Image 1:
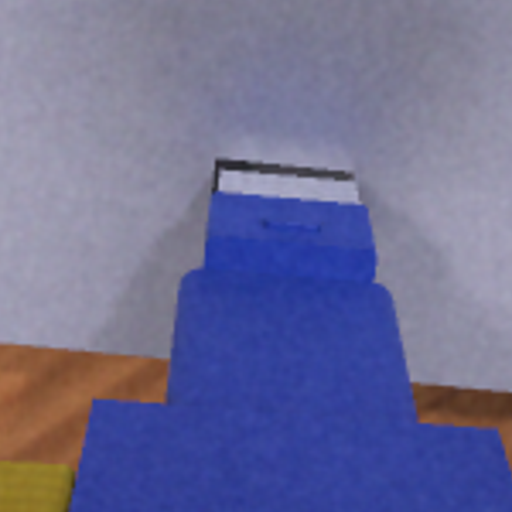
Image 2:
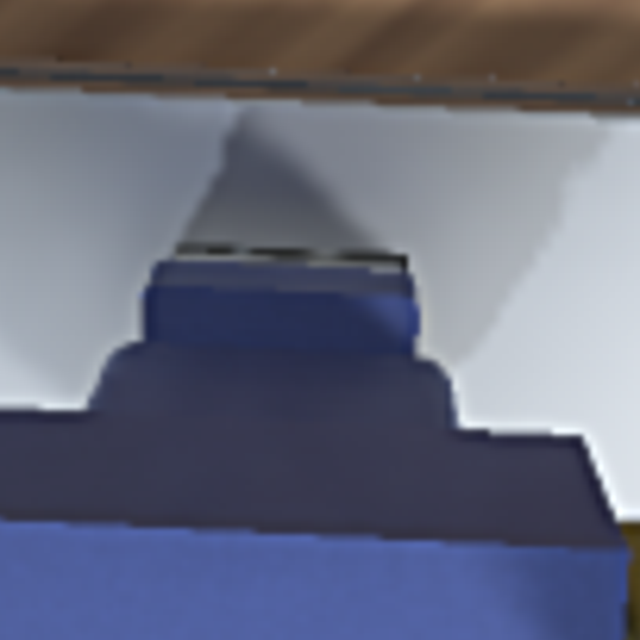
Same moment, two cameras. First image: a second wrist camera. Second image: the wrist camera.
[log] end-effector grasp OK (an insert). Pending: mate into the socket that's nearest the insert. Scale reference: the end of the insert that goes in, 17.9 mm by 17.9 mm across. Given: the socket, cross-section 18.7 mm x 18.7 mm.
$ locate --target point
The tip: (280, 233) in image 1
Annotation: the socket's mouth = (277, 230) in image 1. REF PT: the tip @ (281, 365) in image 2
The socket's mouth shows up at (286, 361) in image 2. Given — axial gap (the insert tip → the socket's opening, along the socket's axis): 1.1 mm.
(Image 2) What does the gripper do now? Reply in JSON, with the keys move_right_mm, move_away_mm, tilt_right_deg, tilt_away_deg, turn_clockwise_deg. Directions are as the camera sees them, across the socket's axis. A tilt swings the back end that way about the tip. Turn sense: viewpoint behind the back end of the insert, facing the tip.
{"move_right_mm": 0.4, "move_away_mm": 0.0, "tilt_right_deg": 2, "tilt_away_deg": 5, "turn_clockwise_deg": 0}
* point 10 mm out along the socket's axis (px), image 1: (277, 259)
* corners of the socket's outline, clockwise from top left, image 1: (215, 157), (355, 172), (337, 300), (202, 286)
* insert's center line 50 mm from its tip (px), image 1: (290, 467)
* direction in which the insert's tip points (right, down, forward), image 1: [-0.04, -0.38, 0.93]
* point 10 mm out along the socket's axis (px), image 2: (287, 396)
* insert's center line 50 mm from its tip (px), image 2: (264, 517)
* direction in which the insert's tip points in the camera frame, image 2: [0.03, -0.23, 0.97]
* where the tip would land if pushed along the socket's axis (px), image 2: (281, 361)
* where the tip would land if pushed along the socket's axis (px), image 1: (280, 230)

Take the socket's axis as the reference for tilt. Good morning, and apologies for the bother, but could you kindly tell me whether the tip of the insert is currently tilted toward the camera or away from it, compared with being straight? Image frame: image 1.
Toward

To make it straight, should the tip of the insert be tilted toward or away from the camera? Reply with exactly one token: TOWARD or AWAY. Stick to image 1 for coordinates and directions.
AWAY
